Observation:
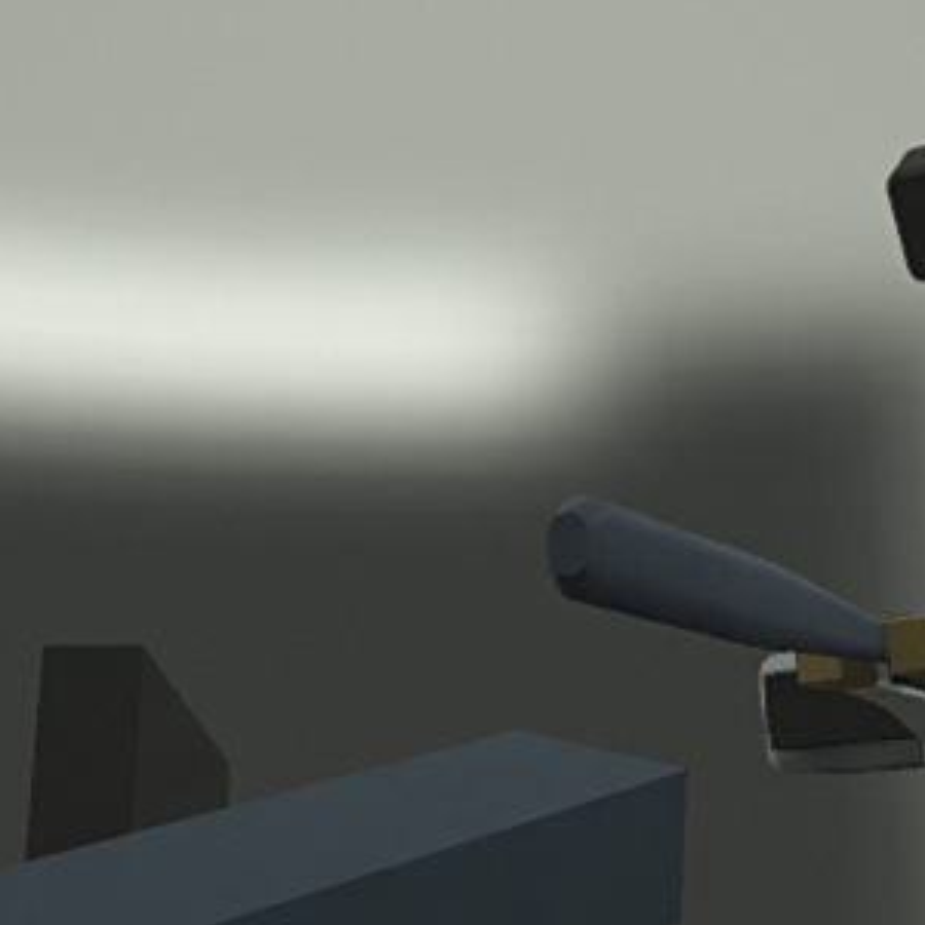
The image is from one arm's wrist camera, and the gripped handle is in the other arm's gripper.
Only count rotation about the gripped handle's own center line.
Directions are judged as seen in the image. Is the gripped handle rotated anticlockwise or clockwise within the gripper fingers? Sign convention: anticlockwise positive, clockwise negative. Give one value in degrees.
-4
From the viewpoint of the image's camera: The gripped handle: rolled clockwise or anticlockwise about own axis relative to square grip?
clockwise
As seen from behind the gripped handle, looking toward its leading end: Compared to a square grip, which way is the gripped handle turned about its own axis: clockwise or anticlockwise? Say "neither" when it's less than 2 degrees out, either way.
anticlockwise
